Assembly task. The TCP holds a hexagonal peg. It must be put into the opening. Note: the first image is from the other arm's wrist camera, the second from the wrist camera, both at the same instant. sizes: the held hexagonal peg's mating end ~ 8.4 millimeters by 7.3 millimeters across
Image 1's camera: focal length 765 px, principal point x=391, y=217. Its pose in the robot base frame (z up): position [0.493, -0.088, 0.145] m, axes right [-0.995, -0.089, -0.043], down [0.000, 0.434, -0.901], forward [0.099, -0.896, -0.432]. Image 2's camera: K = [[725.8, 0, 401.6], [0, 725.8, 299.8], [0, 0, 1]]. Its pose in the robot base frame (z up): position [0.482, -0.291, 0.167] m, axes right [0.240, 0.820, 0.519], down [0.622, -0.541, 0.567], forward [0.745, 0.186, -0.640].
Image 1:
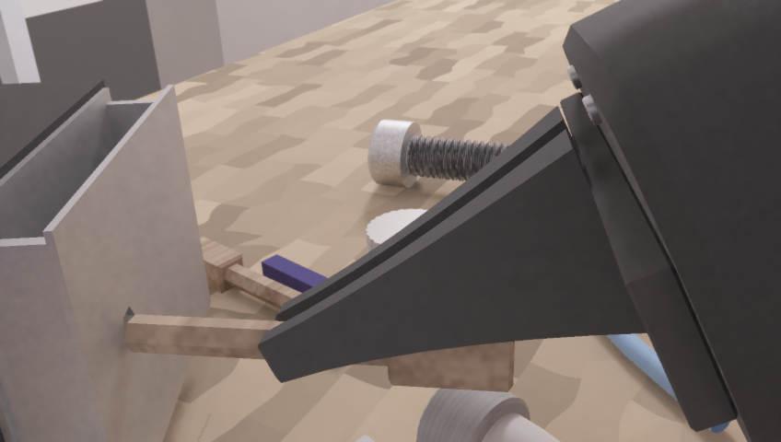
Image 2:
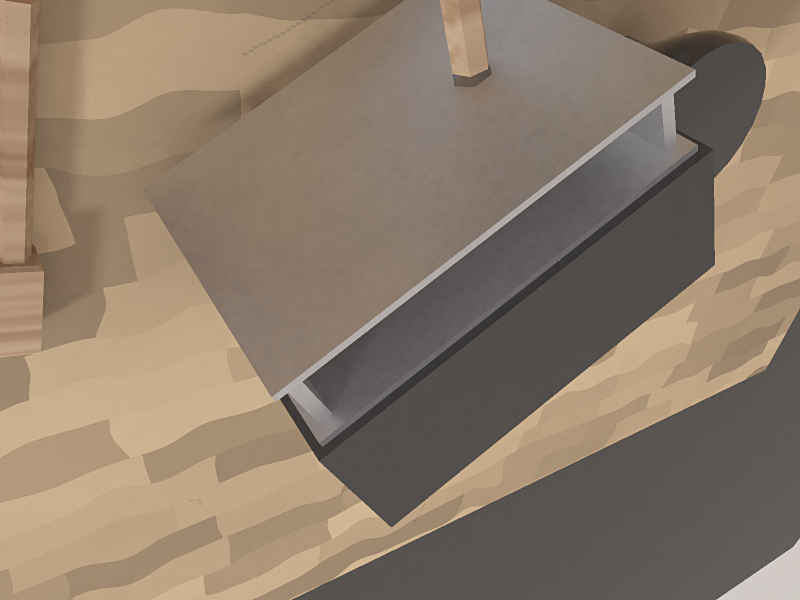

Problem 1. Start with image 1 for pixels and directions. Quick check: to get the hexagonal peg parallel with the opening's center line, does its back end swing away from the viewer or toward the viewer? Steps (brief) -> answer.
If it were straight, the hexagonal peg would be seen about 72° from end-on
It's seen about 64° from end-on
Its back end leans 72 - 64 = 8° toward the viewer, so its tip points away from the viewer
=> Away
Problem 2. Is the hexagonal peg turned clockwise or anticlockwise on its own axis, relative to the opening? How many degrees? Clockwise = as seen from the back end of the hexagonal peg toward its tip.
Clockwise, 6 degrees
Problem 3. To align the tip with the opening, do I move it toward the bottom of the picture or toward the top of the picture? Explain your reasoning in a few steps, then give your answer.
Tip at x=133, y=333, opening at x=129, y=326
Gap along the axis ≈ 0.8 mm
Pushed straight in, it lands at x=129, y=333
Its miss has a component of 7.0 px toward the bottom of the picture
Scale that way ≈ 4.5 px/mm
Offset = 7.0 / 4.5 = 1.6 mm
=> Up
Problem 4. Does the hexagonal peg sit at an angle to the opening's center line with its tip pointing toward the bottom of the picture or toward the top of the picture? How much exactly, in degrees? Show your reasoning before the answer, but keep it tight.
Tip at x=133, y=333
50 mm back along its center line: x=353, y=344
If it were straight, that would be at x=356, y=321
The difference has a component of 22.0 px toward the bottom of the picture
At about 4.6 px/mm, that's 22.0 / 4.6 = 4.8 mm
Its back end leans asin(4.8 / 50) = 6° that way, so its tip points toward the top of the picture
=> Up, 6 degrees
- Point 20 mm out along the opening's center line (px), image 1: x=219, y=321
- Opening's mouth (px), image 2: x=472, y=73
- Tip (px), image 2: x=470, y=65
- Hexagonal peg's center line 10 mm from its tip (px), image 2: x=463, y=20
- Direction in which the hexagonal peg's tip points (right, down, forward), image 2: [0.21, 0.65, 0.73]
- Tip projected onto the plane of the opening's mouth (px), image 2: x=471, y=68
